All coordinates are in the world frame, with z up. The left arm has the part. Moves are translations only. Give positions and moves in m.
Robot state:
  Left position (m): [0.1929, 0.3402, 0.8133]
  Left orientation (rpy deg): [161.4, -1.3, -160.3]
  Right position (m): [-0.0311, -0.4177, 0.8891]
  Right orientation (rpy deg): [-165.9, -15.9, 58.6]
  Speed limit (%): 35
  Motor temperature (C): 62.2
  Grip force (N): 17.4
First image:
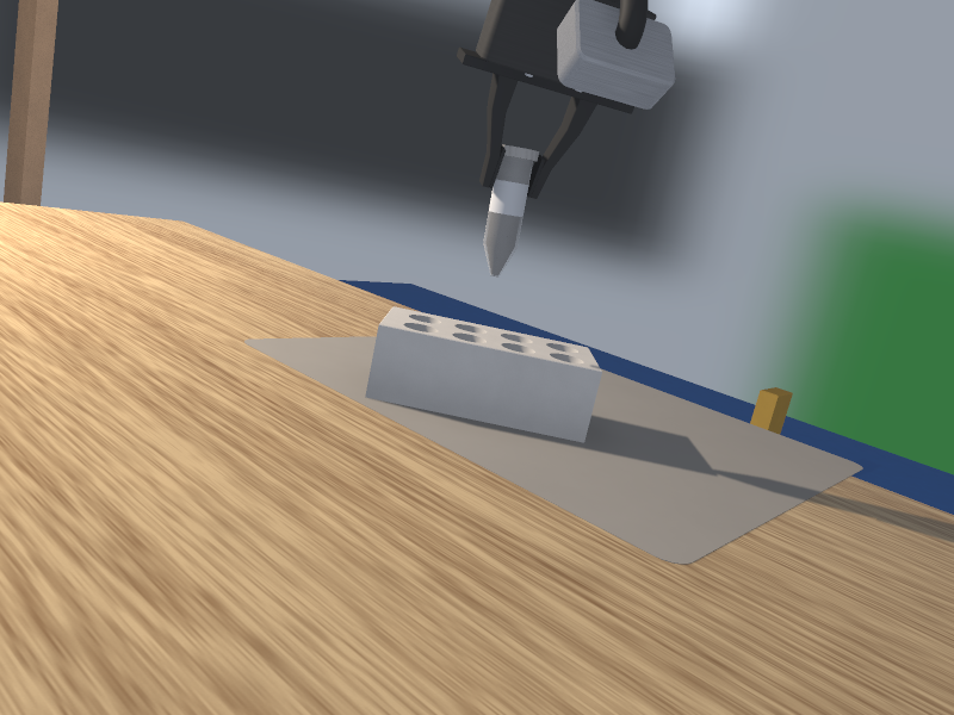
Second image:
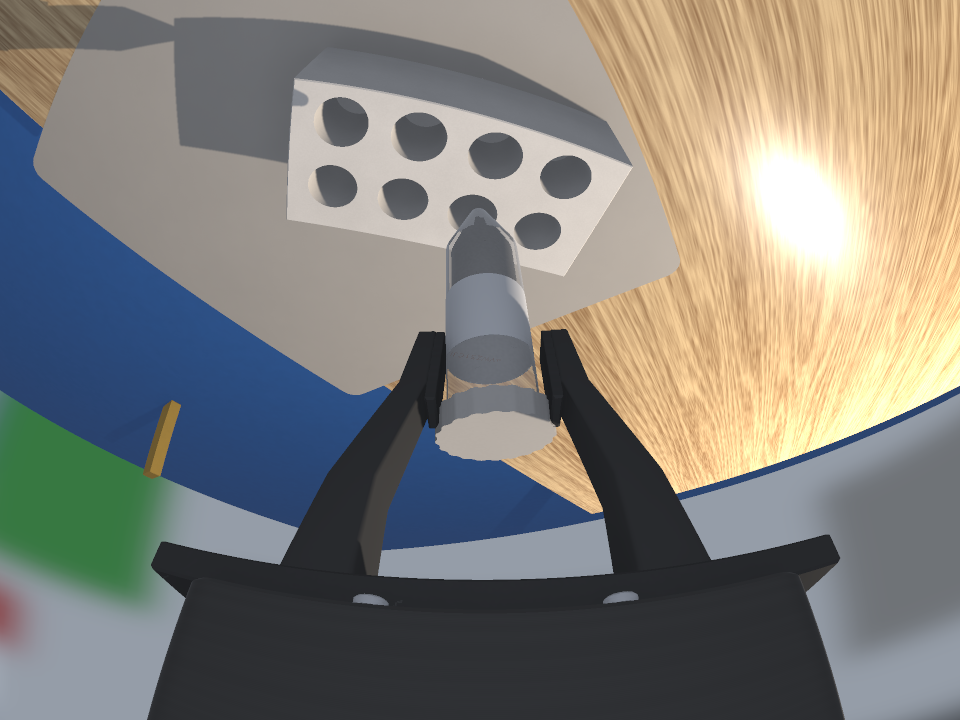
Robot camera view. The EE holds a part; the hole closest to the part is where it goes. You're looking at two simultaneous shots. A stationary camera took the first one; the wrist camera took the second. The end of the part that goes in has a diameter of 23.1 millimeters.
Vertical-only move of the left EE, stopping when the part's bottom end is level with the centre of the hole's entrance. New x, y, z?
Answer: [0.1929, 0.3402, 0.7683]
